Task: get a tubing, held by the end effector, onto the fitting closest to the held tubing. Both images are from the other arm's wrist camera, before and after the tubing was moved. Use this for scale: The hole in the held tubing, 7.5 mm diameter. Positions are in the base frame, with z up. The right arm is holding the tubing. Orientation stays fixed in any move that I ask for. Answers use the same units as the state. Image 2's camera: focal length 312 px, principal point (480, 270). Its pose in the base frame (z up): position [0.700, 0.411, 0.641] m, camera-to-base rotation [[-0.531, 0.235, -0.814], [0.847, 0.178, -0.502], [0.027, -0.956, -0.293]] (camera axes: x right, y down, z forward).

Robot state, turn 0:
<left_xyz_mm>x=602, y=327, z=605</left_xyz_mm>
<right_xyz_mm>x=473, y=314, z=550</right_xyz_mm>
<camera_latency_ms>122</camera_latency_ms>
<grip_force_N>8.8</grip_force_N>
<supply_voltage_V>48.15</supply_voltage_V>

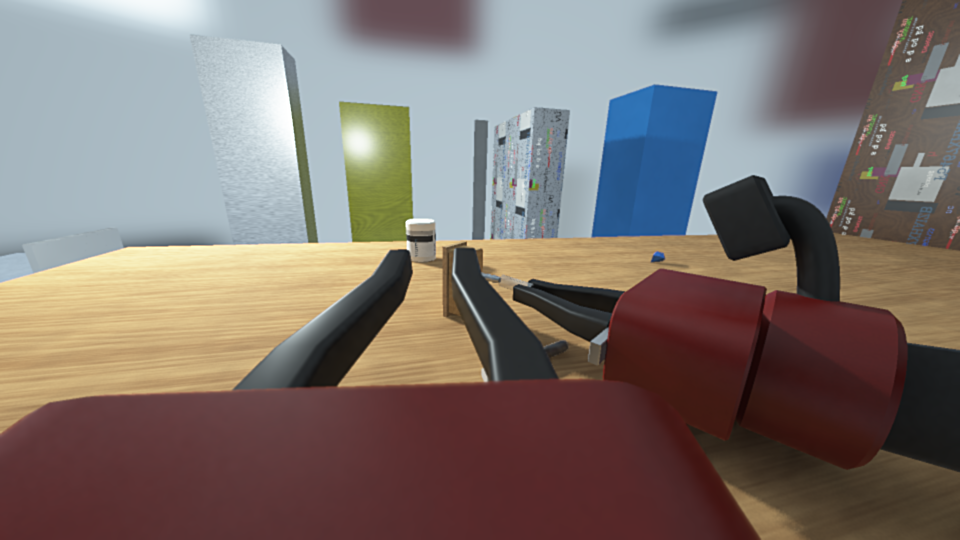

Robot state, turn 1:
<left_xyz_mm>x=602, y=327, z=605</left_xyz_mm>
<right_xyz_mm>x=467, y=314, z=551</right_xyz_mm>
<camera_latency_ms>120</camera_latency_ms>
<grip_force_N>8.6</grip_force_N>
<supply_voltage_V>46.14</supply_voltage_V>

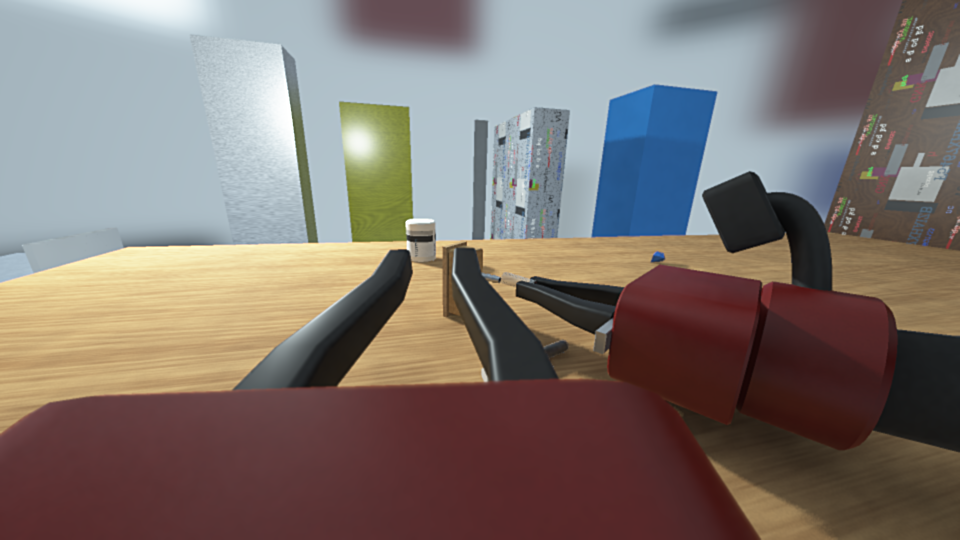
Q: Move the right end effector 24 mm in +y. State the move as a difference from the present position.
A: x=0, y=24, z=0
